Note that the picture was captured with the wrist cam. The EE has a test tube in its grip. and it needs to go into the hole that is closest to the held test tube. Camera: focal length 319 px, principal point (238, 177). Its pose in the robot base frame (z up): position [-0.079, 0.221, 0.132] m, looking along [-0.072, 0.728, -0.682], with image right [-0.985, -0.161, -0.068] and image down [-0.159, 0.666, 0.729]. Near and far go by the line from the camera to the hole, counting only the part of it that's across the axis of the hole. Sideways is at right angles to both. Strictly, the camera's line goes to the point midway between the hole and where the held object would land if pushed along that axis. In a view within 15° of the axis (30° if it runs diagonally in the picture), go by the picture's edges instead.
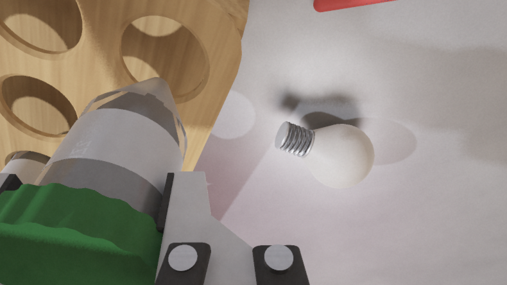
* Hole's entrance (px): (161, 63)
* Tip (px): (158, 86)
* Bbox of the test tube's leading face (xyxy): [147, 77, 169, 96]
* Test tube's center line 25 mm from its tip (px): (136, 135)
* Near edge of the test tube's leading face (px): (162, 78)
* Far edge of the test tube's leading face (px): (154, 94)
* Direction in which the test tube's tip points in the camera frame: [0.07, -0.73, 0.68]
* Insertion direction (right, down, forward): [0.07, -0.73, 0.68]
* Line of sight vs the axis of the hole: 32°
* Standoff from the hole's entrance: 7.9 mm
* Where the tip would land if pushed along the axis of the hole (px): (164, 74)
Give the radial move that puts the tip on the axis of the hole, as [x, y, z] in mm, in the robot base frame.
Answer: [0.6, -4.0, 0.0]
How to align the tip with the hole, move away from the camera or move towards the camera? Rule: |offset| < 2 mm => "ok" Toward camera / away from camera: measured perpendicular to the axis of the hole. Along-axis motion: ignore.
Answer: Towards
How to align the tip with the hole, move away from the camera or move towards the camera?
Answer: Towards
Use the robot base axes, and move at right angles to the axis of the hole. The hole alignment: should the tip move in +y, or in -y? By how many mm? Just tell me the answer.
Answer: -y, 4.0 mm
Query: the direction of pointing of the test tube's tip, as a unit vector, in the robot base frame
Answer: [0.00, 0.00, -1.00]
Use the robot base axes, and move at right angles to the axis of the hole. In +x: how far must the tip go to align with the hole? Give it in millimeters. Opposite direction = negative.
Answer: 0.6
